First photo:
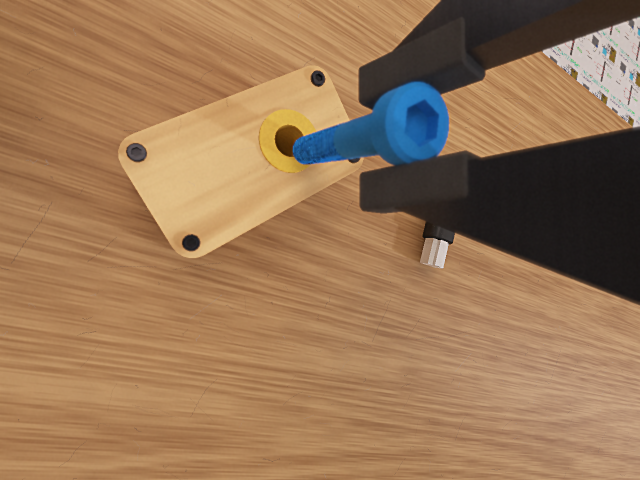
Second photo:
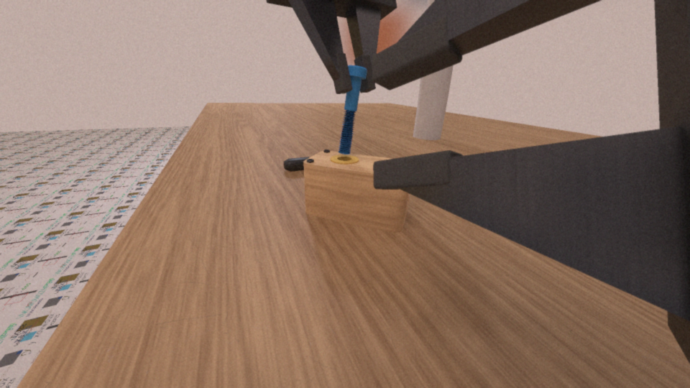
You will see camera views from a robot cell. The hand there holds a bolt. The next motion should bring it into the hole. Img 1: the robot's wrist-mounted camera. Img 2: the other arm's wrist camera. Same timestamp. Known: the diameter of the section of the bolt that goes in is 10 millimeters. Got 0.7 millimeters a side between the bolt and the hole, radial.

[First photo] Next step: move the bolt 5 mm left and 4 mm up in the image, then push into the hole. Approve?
No. Swing the bolt's rear end 8 degrees up in the image, pivoting on its tip. Then make that move, and slide it straight in.
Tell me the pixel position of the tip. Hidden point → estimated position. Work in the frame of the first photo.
[305, 150]
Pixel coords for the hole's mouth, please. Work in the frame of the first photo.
[290, 140]
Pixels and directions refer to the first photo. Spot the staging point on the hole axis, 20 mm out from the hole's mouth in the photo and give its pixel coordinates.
[312, 124]
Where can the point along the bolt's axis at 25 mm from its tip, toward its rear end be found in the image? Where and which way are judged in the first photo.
[336, 143]
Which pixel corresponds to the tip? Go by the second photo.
[344, 153]
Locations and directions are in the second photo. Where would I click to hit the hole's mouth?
[344, 158]
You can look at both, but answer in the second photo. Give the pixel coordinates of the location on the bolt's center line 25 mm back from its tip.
[348, 120]
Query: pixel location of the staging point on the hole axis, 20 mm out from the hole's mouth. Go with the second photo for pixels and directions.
[345, 132]
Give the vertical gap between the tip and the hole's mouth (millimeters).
3
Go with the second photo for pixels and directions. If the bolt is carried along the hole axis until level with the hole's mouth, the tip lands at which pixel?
[344, 156]
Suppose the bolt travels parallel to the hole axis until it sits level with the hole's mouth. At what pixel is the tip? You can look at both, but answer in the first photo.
[302, 152]
